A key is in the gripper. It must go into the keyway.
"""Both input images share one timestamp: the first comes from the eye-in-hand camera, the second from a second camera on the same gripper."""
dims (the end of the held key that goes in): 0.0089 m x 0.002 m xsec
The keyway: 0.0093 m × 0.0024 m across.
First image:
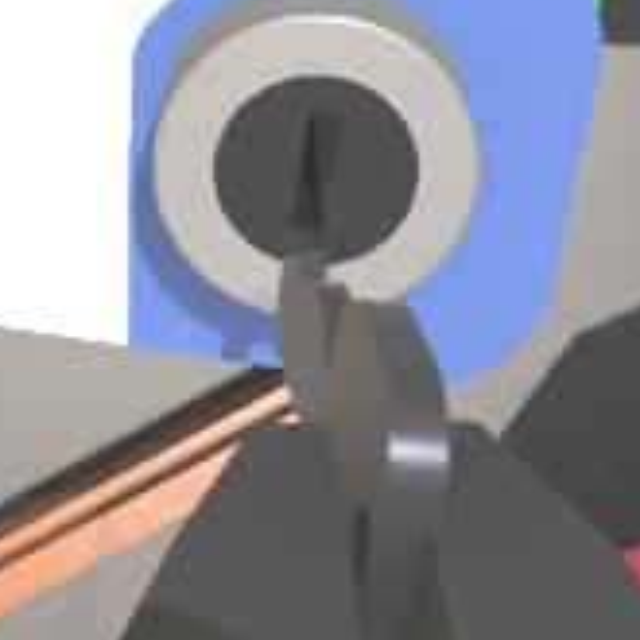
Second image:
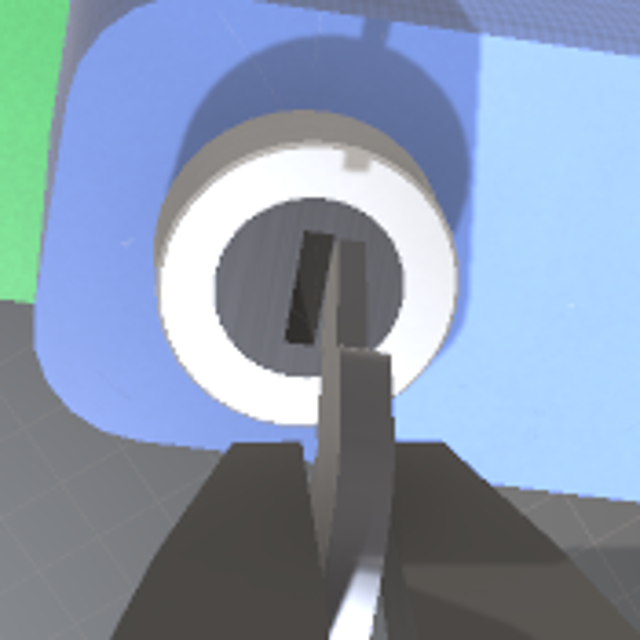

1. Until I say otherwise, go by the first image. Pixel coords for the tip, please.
(295, 275)

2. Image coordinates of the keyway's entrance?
(316, 171)

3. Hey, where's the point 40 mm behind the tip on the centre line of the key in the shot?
(397, 566)

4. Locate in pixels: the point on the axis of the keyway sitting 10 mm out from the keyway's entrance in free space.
(319, 230)

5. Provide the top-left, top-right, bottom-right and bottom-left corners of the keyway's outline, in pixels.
(310, 109), (343, 115), (321, 232), (288, 227)

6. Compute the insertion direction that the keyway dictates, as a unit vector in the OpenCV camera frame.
[-0.01, -0.25, 0.97]

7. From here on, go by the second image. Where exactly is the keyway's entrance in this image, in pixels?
(309, 288)

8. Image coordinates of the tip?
(342, 276)

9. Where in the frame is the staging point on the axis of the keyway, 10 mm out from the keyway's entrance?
(322, 343)

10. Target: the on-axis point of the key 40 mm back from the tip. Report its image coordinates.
(341, 619)

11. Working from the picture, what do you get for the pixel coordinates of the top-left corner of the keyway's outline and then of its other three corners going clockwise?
(304, 230), (334, 234), (314, 345), (283, 341)

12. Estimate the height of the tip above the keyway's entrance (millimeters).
8.0 mm

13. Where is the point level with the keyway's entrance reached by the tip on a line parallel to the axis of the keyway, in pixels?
(330, 236)

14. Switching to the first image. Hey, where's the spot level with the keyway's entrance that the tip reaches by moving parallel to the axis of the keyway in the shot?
(293, 226)

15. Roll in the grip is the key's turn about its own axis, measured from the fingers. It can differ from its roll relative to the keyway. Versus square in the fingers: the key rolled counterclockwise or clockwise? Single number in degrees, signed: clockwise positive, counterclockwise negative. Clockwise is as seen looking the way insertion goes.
8

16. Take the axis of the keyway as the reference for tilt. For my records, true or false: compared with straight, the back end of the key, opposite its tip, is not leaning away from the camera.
True

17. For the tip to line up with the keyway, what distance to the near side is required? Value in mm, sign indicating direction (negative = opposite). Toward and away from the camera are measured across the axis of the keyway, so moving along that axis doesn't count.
4.2

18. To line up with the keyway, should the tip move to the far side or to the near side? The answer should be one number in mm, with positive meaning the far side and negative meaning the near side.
-4.2

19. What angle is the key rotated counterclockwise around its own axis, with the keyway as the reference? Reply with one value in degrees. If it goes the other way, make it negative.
1

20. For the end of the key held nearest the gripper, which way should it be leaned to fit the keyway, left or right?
left

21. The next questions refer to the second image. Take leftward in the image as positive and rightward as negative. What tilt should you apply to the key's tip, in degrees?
7°

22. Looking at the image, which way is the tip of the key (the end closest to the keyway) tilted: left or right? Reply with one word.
right

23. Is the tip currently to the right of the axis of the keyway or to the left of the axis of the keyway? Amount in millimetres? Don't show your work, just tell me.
right, 2.6 mm
